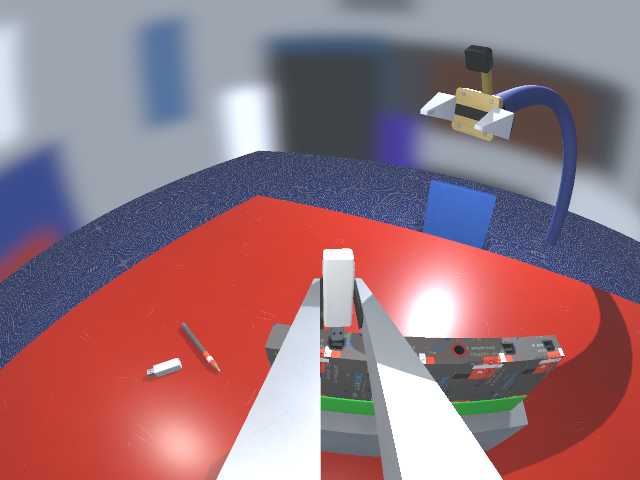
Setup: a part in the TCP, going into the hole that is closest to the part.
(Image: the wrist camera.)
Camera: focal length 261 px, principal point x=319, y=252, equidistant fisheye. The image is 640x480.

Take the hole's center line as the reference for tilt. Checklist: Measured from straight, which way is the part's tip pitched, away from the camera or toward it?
The tip is pitched 5° toward the camera.
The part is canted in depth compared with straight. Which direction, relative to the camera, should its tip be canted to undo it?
Away from the camera
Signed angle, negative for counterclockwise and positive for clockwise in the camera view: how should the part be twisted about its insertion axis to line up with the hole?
10°
